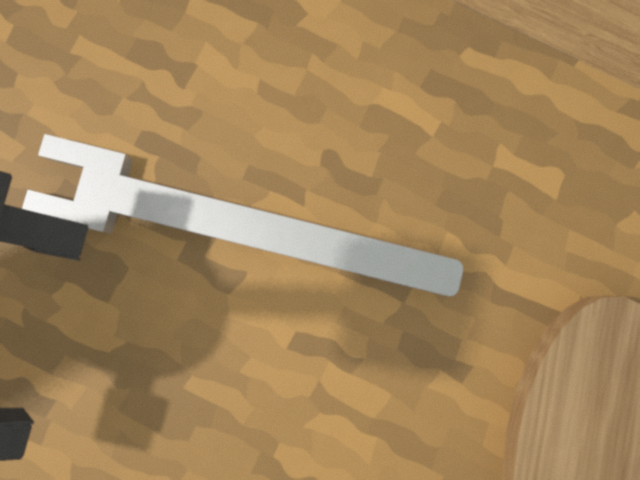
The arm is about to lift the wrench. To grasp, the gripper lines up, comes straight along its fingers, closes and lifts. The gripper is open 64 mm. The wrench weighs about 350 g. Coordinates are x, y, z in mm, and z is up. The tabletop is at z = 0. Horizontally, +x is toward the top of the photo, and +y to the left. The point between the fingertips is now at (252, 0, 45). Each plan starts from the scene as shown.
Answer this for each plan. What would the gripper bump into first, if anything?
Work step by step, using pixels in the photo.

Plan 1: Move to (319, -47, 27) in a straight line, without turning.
Path of the gripper's tip: (51, 335) to (184, 180)
Height above the table: 45 mm to 27 mm
Nothing is in the way.
Answer: Nothing

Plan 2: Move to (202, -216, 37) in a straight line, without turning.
Path of the gripper's tip: (51, 335) to (581, 455)
Height above the table: 45 mm to 37 mm
Nothing is in the way.
Answer: Nothing
